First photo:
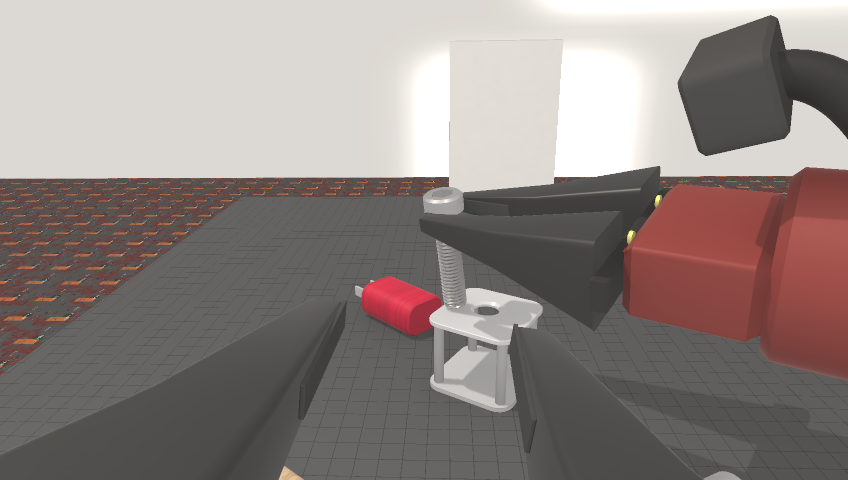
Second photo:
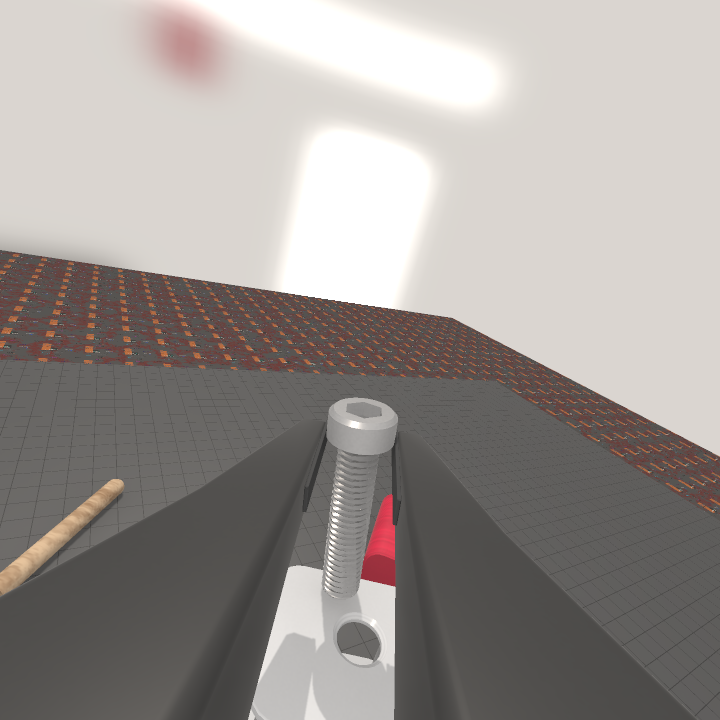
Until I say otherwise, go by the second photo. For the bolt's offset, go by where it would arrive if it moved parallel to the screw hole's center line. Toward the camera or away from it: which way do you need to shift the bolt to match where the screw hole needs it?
Toward
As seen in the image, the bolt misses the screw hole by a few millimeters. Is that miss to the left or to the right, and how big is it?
To the left, 10.8 mm
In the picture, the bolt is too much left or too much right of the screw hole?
Too much left
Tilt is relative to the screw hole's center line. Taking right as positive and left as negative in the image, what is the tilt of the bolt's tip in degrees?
9°
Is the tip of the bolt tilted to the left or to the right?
The tip is tilted to the right.
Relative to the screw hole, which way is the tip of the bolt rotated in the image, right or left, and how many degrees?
Right, 9 degrees
